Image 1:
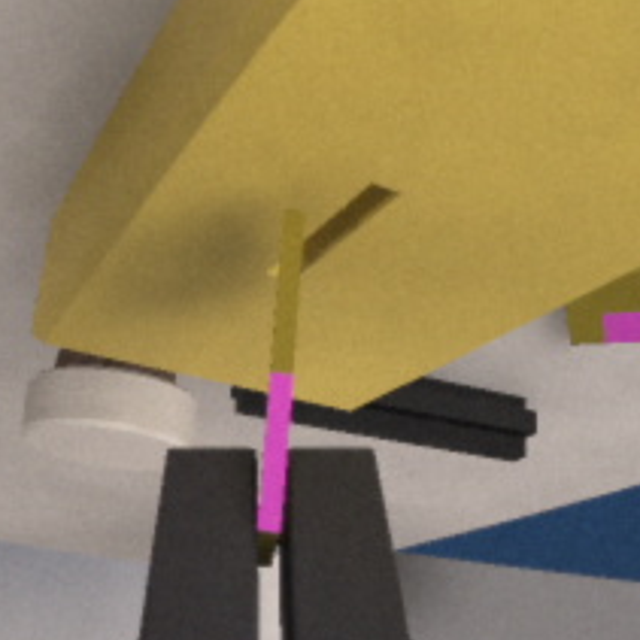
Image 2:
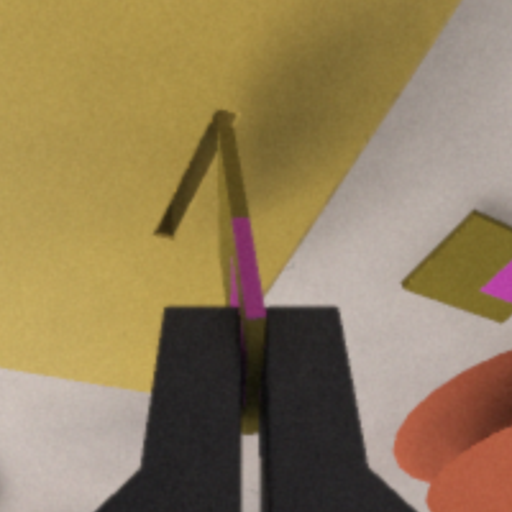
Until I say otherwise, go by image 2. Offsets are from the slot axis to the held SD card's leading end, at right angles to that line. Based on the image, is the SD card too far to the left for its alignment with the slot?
No

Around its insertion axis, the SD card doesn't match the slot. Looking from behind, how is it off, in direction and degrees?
Counter-clockwise by 23°

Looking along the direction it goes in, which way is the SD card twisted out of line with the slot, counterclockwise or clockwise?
It's twisted 23° counterclockwise out of line.
